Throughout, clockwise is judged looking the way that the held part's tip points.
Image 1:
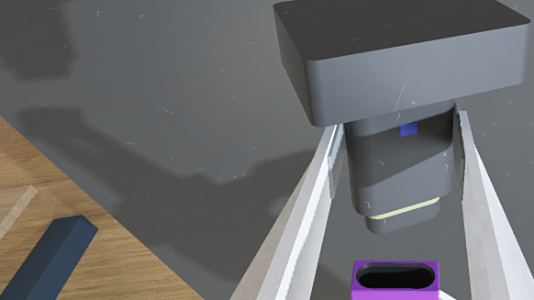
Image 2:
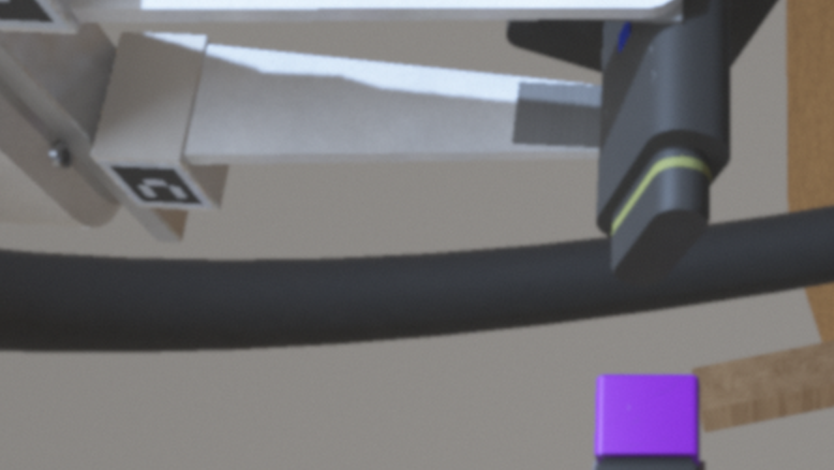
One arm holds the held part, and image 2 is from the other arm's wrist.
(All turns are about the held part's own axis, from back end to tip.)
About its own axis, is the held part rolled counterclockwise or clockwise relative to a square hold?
Counterclockwise
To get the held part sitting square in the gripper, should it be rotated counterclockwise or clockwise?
Clockwise
